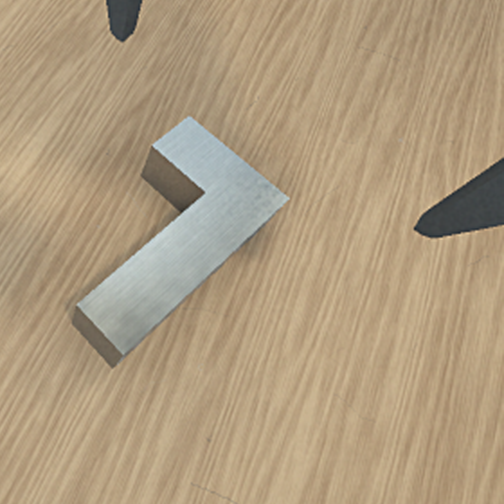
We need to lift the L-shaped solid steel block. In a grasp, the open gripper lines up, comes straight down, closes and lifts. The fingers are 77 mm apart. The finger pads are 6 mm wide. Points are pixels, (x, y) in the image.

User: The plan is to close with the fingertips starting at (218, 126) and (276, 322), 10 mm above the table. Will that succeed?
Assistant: No.
